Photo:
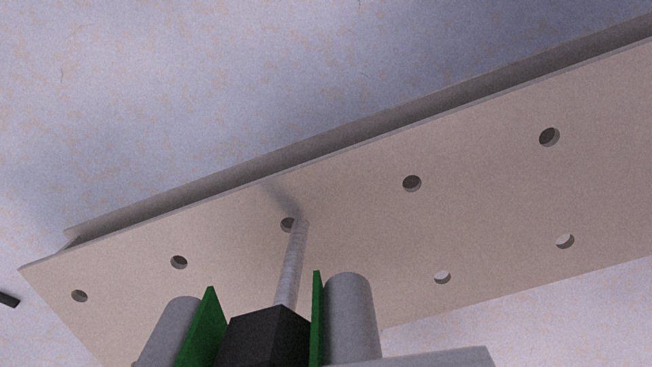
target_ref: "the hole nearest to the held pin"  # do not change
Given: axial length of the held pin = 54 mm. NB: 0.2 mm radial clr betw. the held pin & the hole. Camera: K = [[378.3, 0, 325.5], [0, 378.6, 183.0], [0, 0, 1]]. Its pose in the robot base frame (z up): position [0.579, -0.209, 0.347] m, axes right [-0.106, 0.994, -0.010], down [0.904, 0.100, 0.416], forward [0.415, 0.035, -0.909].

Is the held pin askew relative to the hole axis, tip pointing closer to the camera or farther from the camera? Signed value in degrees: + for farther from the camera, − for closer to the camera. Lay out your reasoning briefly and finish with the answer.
If it were straight, the held pin would be seen about 31° from end-on
It's seen about 32° from end-on
Its tail end leans 32 - 31 = 1° farther from the camera, so its tip points closer to the camera
=> -1
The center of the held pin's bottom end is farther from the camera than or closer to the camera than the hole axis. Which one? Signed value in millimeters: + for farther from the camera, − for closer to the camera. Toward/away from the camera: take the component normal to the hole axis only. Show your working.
Tip at (301, 224), hole at (289, 225)
Gap along the axis ≈ 1.9 mm
Pushed straight in, it lands at (301, 220)
Its miss has a component of 6.4 px closer to the camera
Scale that way ≈ 3.01 px/mm
Offset = 6.4 / 3.01 = 2.1 mm
=> -2.1
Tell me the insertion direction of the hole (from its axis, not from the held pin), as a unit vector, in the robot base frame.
[0.00, 0.00, -1.00]
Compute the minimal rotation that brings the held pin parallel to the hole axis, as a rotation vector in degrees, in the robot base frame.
[-2, -1, 0]
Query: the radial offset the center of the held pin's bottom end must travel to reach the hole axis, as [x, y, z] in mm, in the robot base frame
[1.9, -3.5, 0.0]
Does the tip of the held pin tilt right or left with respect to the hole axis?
Right
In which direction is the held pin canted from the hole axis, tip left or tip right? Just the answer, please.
Right
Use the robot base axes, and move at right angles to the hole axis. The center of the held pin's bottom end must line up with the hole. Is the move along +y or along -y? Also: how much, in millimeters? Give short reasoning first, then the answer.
Move right ≈ -3.4 mm, along [0.07, 1.00, 0.00]
Move farther from the camera ≈ 2.1 mm, along [1.00, -0.07, 0.00]
y: -3.4 × 1.0 + 2.1 × -0.07 = -3.5 mm
=> 3.5 mm -y
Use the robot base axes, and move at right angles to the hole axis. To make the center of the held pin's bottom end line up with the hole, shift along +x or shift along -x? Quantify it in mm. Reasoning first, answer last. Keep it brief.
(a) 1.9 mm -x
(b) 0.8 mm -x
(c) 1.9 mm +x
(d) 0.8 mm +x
Move right ≈ -3.4 mm, along [0.07, 1.00, 0.00]
Move farther from the camera ≈ 2.1 mm, along [1.00, -0.07, 0.00]
x: -3.4 × 0.07 + 2.1 × 1.0 = 1.9 mm
=> c
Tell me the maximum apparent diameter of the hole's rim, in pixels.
18
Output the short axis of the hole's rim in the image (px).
16
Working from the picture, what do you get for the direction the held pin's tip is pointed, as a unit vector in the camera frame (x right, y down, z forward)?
[0.05, -0.42, 0.90]
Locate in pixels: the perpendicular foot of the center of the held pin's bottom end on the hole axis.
(288, 228)
